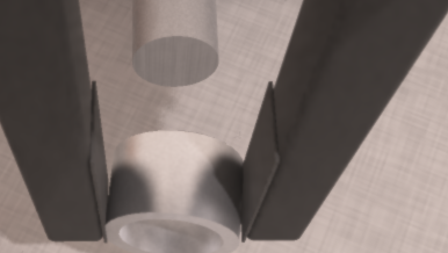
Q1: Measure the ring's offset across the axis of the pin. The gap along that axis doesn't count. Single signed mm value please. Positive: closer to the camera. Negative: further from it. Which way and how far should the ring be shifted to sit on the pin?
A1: -2

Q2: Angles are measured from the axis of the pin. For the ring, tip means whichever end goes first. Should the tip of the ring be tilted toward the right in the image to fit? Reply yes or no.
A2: no

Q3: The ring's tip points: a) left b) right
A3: b

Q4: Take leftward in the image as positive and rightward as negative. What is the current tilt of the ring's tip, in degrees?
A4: -6°
